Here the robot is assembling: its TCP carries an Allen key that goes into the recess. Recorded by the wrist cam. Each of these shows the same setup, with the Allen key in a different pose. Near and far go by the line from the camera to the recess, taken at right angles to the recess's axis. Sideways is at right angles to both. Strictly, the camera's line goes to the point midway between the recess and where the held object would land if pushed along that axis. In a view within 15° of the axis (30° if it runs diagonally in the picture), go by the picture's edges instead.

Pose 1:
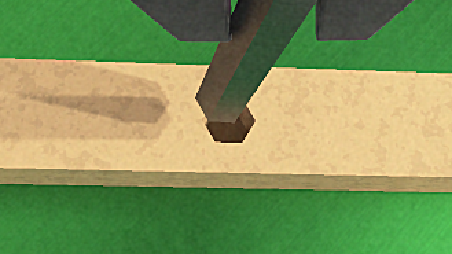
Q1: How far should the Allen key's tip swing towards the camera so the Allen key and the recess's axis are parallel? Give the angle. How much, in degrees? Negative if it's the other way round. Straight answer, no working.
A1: 0
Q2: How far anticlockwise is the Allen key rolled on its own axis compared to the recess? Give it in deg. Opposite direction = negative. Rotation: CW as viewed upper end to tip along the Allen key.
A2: 0

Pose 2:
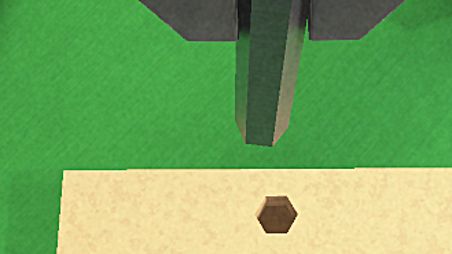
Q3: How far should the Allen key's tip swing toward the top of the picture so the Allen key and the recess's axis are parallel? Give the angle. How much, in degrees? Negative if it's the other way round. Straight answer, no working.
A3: 6
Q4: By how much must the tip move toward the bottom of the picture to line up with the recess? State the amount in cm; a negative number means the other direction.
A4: 0.55
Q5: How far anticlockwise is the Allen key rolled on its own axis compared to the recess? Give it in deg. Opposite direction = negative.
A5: -7

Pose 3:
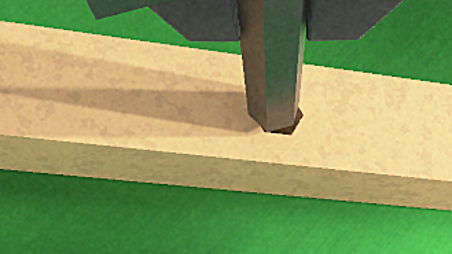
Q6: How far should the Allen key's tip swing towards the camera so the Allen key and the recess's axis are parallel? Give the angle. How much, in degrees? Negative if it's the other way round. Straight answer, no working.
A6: 18
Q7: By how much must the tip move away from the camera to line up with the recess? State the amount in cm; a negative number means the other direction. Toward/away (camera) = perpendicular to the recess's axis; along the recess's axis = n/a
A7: 0.17
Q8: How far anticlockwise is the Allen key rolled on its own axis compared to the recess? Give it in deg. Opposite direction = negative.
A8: 16

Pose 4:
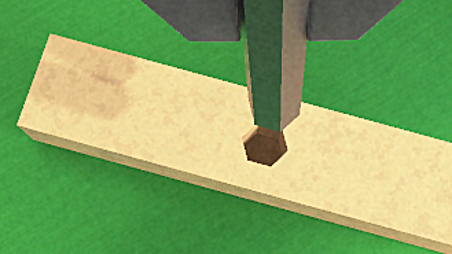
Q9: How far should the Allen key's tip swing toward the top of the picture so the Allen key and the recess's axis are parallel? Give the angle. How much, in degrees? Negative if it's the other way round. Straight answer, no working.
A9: 4
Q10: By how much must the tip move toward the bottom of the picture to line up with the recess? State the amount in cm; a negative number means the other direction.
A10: 0.02
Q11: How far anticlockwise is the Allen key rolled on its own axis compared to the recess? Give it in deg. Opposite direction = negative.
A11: -2
